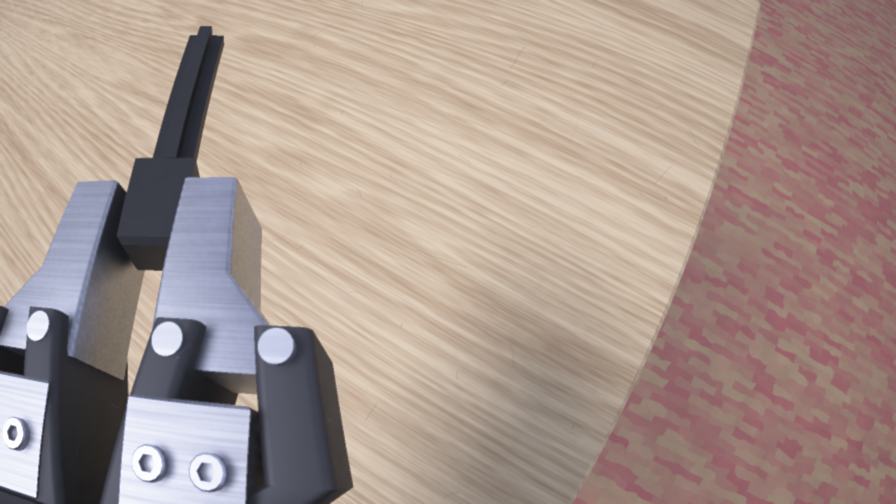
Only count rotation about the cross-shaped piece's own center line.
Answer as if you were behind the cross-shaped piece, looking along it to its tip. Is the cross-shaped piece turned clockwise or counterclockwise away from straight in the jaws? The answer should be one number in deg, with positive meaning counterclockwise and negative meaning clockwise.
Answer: -12
